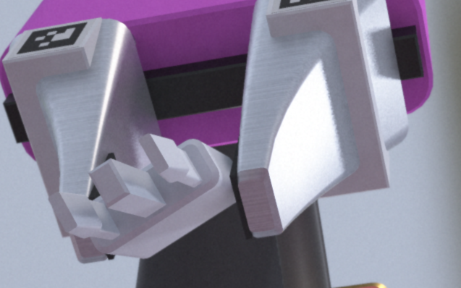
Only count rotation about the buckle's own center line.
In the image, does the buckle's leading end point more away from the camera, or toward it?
Toward
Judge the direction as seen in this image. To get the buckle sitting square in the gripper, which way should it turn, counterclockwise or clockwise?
Clockwise
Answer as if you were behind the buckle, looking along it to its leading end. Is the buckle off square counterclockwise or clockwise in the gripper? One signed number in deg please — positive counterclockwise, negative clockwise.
-24
